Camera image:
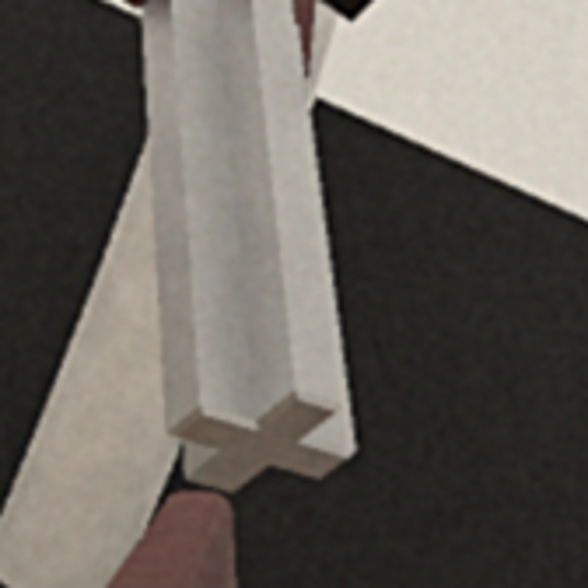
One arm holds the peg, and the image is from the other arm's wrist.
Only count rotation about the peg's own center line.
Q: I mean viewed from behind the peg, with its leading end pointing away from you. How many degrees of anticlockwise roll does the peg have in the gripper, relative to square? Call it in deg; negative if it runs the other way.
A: -4
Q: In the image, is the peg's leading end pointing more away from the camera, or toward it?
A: toward
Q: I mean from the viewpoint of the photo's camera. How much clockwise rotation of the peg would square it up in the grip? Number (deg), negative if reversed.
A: 4
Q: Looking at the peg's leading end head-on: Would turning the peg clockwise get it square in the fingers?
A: yes
